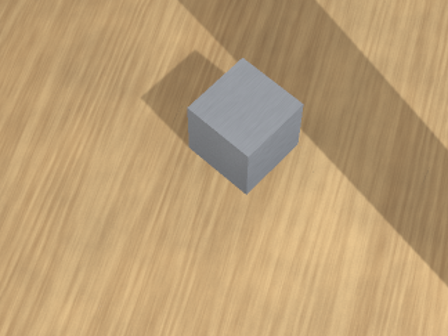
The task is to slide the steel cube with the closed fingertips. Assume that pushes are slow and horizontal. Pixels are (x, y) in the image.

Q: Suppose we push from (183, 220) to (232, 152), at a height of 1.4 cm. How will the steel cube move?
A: It slides along with almost no turn.
